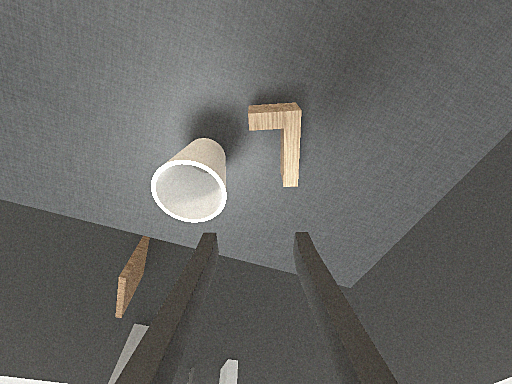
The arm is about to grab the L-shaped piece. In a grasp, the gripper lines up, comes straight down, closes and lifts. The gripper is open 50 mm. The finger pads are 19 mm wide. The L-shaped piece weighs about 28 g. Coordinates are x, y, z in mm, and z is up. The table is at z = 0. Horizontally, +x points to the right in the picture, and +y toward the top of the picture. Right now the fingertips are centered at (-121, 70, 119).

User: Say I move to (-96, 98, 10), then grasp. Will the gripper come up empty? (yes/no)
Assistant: no

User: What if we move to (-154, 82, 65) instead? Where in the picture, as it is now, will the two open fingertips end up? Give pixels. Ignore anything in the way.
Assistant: (184, 185) and (245, 185)

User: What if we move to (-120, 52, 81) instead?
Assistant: (226, 225) and (286, 225)

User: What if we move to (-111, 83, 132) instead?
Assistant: (229, 244) and (316, 243)

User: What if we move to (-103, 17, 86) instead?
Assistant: (247, 259) and (302, 258)
